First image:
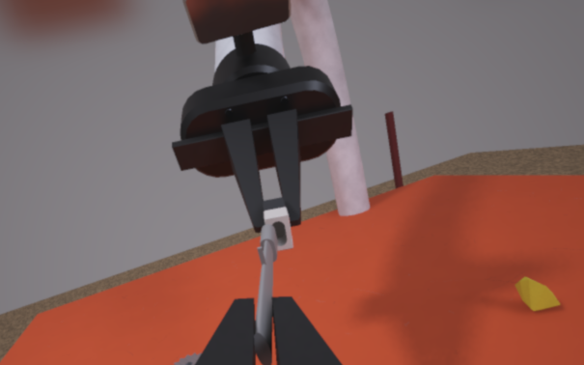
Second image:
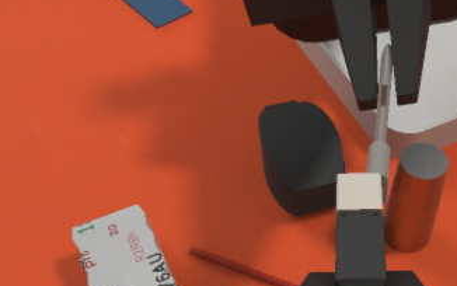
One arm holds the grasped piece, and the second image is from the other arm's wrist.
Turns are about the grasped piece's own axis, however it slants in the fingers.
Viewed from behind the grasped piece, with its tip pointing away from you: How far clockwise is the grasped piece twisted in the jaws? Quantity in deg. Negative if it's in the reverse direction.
-11

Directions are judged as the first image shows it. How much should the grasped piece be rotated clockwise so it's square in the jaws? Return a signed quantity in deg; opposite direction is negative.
+11

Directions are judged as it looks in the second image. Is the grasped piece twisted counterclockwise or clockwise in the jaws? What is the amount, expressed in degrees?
11° clockwise

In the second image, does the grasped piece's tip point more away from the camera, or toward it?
Toward
